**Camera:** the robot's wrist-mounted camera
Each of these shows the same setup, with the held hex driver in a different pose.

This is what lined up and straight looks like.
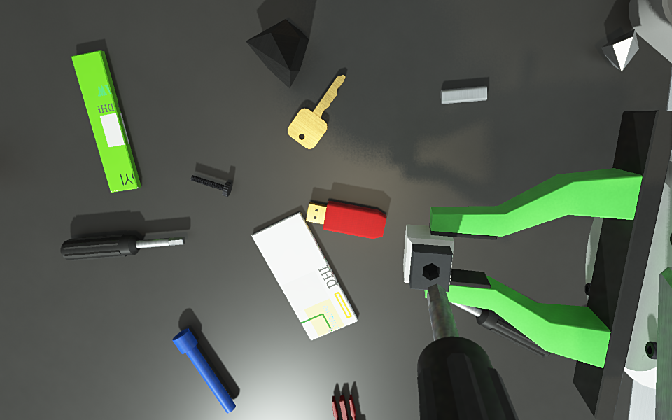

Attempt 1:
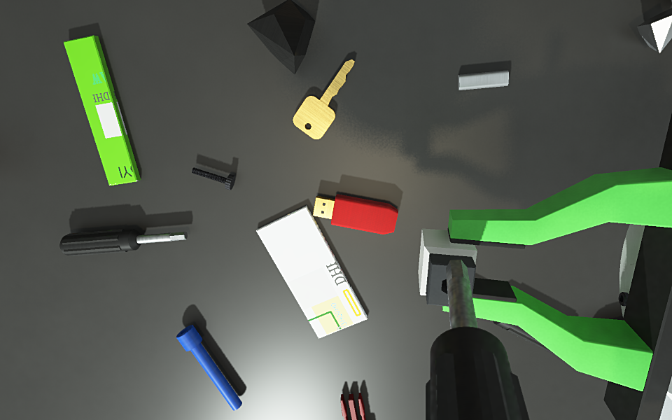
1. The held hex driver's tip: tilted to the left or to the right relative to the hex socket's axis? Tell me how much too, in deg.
4° right
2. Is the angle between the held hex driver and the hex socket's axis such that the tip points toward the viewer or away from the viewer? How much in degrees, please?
4° toward
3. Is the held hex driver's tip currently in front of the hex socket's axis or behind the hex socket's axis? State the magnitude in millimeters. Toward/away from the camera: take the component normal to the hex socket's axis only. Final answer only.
6 mm in front
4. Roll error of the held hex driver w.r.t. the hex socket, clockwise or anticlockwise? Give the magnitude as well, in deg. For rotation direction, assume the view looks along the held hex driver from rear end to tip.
19° clockwise
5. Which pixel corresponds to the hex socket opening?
(451, 286)
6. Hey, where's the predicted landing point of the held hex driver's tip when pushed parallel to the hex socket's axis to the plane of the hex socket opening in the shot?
(455, 263)
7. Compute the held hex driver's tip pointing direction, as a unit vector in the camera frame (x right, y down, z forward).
[0.22, -0.35, 0.91]

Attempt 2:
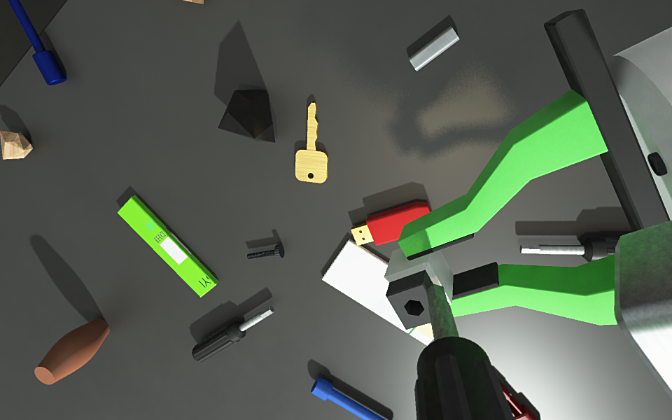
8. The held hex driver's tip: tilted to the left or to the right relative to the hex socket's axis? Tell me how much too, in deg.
7° left
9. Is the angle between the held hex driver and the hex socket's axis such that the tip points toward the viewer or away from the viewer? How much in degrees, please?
11° away
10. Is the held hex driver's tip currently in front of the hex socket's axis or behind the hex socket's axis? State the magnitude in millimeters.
7 mm in front
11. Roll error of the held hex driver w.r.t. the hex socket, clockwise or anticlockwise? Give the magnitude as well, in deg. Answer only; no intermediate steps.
13° clockwise
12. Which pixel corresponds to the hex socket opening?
(414, 307)
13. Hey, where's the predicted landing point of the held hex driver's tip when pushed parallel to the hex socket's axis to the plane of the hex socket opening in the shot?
(435, 291)
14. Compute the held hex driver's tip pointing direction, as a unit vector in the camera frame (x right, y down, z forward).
[0.15, -0.22, 0.96]

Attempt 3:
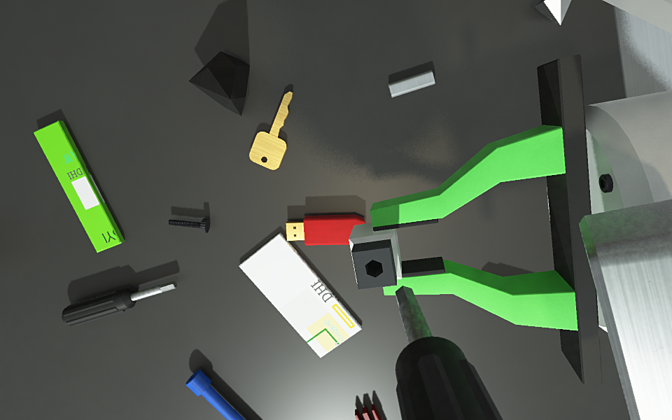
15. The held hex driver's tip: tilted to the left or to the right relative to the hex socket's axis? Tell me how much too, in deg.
7° left
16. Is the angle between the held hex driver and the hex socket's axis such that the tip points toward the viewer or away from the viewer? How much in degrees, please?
1° away
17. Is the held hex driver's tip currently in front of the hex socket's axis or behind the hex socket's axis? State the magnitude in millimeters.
3 mm behind
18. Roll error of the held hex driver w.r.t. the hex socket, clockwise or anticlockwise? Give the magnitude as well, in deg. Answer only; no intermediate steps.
2° anticlockwise
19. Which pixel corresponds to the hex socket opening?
(374, 268)
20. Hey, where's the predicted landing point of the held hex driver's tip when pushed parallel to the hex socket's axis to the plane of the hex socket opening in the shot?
(403, 278)
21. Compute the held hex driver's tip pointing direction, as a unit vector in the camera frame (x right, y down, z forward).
[0.03, -0.21, 0.98]

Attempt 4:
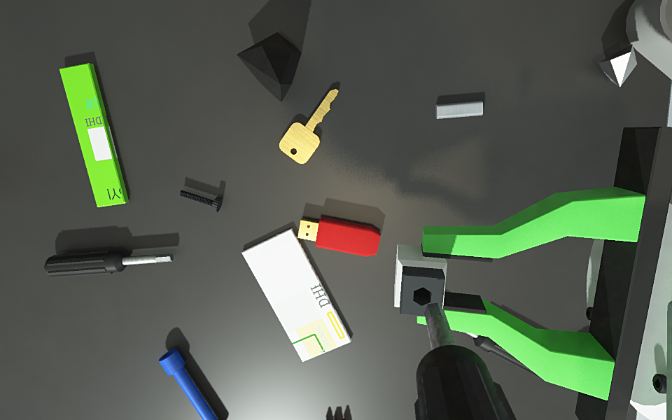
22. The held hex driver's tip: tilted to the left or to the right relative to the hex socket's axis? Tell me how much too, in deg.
1° left
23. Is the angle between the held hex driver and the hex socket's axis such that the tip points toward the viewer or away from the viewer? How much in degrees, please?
3° away
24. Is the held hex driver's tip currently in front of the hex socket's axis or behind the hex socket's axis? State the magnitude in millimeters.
2 mm behind
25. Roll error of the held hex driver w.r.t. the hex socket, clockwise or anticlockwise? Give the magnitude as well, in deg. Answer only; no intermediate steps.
16° clockwise
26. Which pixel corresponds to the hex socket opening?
(422, 296)
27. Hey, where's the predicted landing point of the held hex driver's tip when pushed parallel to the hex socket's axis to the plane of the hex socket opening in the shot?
(432, 302)
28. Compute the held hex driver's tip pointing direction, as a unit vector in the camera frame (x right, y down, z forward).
[0.15, -0.13, 0.98]

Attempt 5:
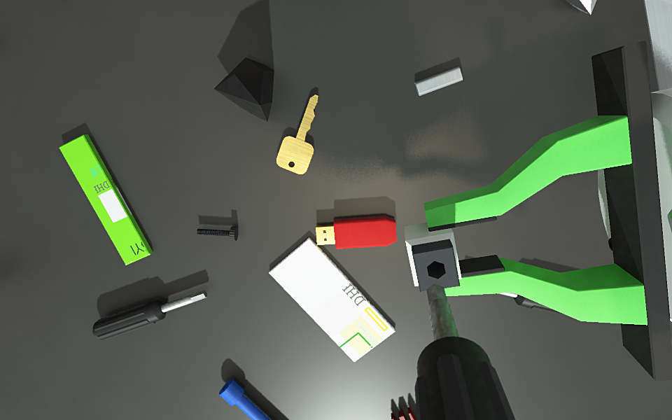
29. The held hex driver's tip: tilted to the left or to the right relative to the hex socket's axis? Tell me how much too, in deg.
0°
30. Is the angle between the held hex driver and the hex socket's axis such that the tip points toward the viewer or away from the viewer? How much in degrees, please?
0°
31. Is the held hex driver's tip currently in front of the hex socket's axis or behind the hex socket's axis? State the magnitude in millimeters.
2 mm behind
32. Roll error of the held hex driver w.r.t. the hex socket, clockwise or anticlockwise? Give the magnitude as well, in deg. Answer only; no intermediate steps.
0°
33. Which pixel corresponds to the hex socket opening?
(436, 270)
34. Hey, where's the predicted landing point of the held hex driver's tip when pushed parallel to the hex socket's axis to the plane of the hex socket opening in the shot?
(432, 277)
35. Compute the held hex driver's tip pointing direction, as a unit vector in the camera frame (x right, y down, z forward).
[0.15, -0.22, 0.96]

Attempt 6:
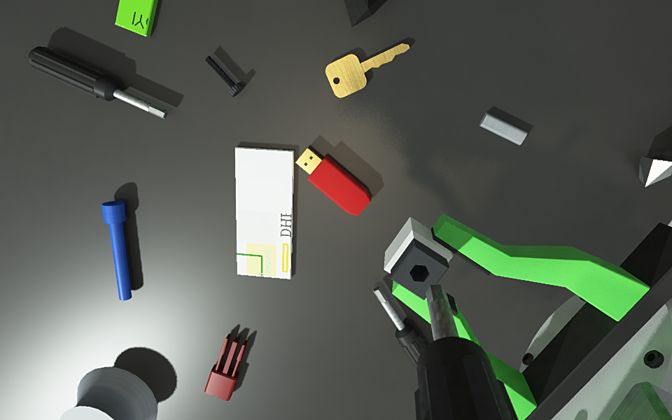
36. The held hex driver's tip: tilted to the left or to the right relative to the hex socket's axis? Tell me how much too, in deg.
0°
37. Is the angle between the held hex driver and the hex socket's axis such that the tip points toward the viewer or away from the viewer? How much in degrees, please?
0°
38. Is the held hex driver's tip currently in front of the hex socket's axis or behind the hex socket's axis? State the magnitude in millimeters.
3 mm behind
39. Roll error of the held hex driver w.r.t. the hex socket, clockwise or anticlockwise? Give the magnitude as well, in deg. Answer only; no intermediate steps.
8° anticlockwise
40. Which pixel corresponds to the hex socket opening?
(419, 273)
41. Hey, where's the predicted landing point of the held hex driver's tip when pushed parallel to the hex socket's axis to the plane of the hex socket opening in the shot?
(433, 281)
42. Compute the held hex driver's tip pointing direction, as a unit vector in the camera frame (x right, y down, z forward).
[0.15, -0.22, 0.96]
